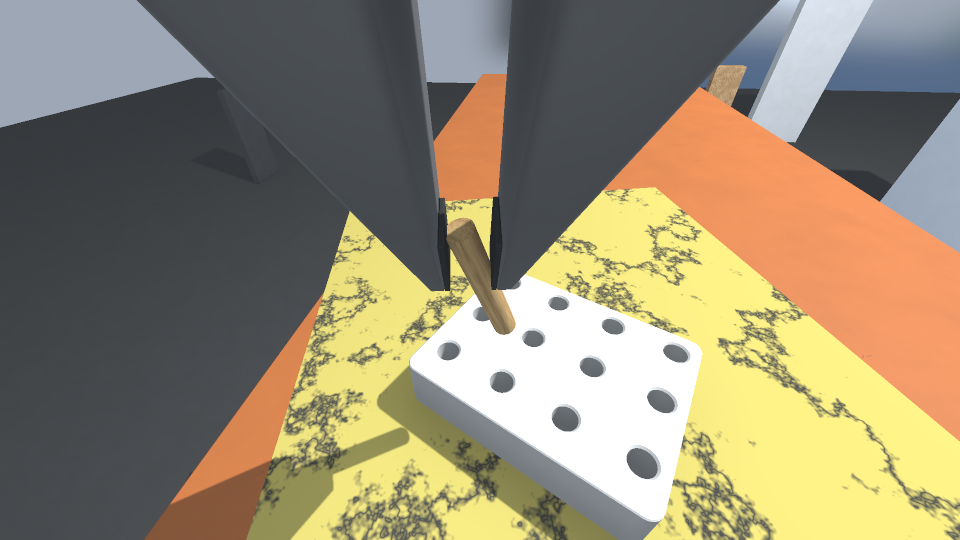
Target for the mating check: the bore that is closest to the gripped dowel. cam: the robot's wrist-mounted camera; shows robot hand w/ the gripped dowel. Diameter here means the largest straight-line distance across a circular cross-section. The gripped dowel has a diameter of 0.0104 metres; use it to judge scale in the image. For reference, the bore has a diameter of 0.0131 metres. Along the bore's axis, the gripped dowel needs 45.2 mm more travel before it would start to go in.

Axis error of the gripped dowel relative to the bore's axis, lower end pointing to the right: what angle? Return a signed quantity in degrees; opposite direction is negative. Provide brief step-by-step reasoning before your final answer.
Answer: Lower end at [504, 324]
50 mm back along its center line: [473, 260]
If it were straight, that would be at [510, 232]
The difference has a component of 33.7 px to the left
At about 2.77 px/mm, that's 33.7 / 2.77 = 12.2 mm
Its back end leans asin(12.2 / 50) = 14° that way, so its lower end points to the right
Final answer: 14
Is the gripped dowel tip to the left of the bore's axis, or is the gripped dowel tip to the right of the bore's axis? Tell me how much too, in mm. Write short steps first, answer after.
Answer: Lower end at [504, 324], bore at [501, 380]
Gap along the axis ≈ 45.2 mm
Pushed straight in, it lands at [501, 381]
Its miss has a component of 0.5 px to the left
Scale that way ≈ 1.87 px/mm
Offset = 0.5 / 1.87 = 0.3 mm
Final answer: 0.3 mm left
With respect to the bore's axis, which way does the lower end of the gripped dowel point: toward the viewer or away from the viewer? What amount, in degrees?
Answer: 17° away
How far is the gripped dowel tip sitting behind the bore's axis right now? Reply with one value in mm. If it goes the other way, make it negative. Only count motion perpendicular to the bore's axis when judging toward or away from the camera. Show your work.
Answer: Lower end at [504, 324], bore at [501, 380]
Gap along the axis ≈ 45.2 mm
Pushed straight in, it lands at [501, 381]
Its miss has a component of 1.2 px toward the viewer
Scale that way ≈ 1.61 px/mm
Offset = 1.2 / 1.61 = 0.7 mm
Final answer: -0.7
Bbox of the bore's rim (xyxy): [489, 370, 513, 391]
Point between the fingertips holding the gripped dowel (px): [470, 268]
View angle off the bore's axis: 34°
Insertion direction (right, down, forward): [0.01, 0.79, 0.62]
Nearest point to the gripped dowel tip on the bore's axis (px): [505, 323]
